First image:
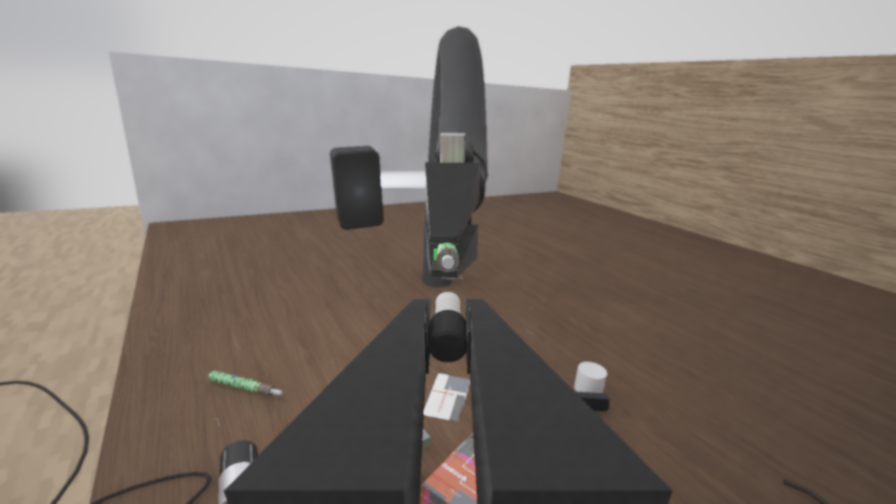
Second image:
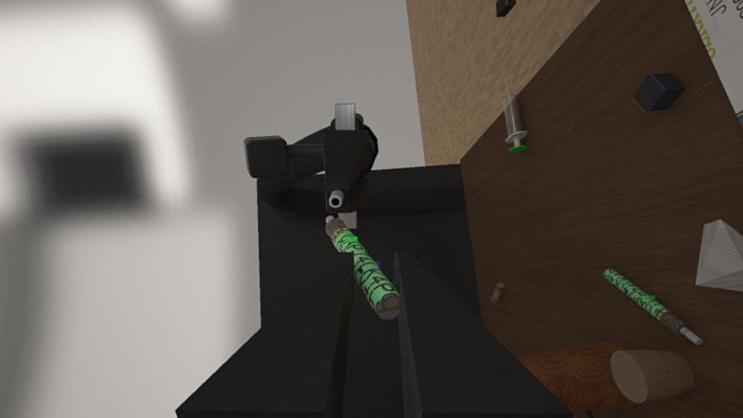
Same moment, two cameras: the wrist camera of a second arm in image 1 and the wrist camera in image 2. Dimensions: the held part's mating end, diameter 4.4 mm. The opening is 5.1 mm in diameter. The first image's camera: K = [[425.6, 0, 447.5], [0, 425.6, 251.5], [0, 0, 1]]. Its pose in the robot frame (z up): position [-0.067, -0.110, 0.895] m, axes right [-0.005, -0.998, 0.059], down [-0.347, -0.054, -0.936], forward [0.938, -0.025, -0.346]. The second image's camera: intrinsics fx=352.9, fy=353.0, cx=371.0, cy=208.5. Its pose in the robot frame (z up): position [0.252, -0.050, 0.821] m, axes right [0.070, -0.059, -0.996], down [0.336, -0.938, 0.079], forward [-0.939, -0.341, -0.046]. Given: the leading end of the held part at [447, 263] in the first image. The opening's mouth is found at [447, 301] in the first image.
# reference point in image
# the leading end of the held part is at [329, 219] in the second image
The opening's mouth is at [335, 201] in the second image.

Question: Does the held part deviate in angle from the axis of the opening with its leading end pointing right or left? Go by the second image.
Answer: Left
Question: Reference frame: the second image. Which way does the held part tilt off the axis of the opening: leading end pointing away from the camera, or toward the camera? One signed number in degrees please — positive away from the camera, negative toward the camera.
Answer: 7
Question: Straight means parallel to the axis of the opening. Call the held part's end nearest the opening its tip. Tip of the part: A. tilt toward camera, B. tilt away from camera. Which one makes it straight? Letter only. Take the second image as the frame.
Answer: A
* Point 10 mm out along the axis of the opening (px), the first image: [447, 286]
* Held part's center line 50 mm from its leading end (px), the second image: [360, 264]
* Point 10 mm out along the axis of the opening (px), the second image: [333, 207]
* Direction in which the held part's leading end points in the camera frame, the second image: [-0.34, -0.31, 0.89]
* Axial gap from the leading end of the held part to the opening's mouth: 28.1 mm
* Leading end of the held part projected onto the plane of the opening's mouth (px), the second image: [335, 201]
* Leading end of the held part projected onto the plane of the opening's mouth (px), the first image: [447, 302]
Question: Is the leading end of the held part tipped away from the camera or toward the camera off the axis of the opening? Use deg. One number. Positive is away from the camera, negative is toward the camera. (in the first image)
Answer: -20
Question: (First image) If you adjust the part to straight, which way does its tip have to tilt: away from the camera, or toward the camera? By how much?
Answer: Away from the camera, 20 degrees
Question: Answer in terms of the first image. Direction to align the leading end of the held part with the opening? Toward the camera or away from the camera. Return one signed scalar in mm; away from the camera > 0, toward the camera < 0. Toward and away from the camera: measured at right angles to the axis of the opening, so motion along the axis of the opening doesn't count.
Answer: -0.1
